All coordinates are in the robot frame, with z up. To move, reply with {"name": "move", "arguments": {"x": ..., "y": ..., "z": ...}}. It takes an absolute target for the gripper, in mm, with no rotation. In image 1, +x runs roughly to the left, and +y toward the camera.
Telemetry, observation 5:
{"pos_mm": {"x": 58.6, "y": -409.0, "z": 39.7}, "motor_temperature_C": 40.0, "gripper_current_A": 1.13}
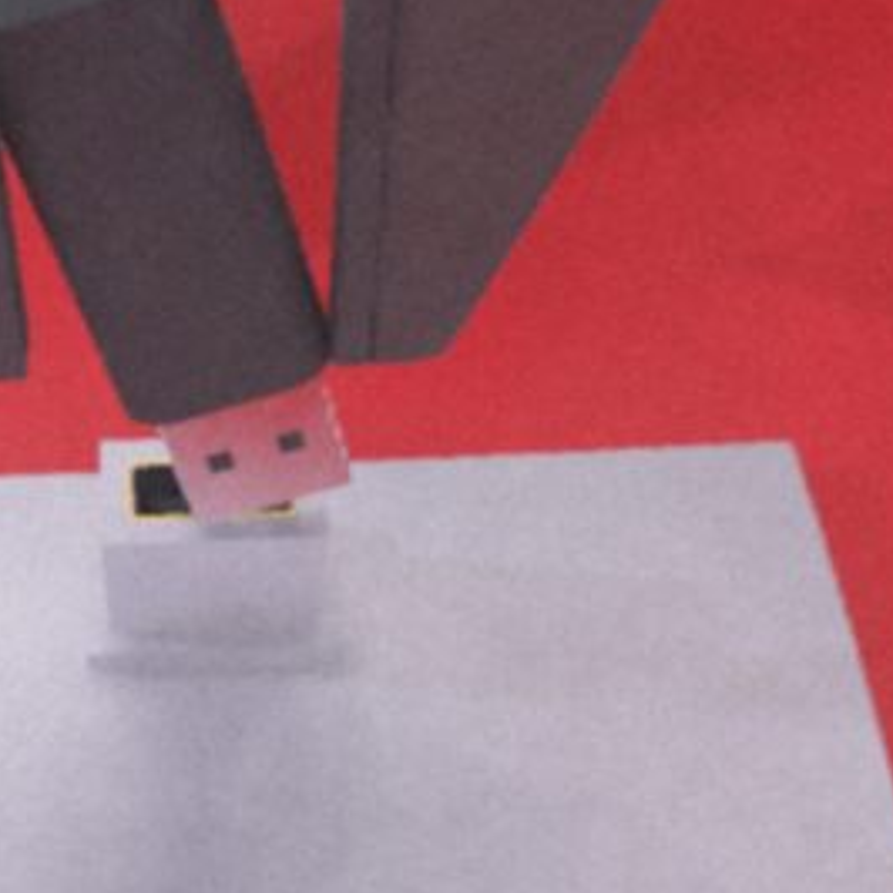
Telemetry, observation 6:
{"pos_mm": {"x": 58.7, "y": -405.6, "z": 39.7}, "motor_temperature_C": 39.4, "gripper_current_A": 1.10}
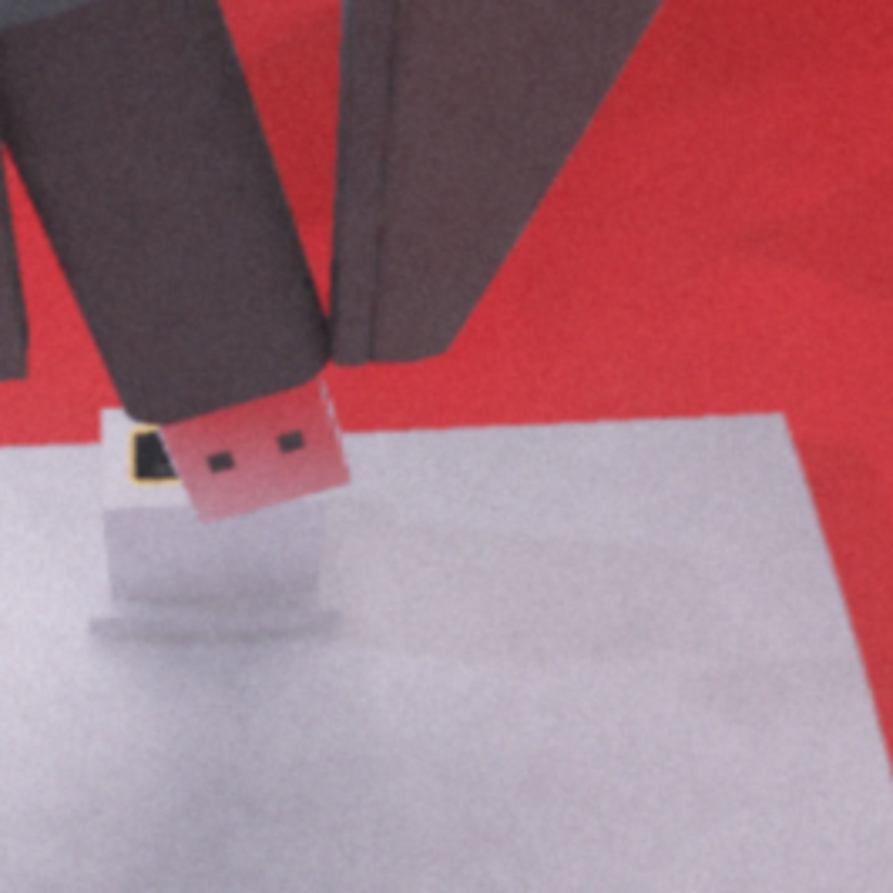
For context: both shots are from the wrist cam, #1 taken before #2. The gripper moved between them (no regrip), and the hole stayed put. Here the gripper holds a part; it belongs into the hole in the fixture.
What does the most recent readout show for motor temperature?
39.4 C
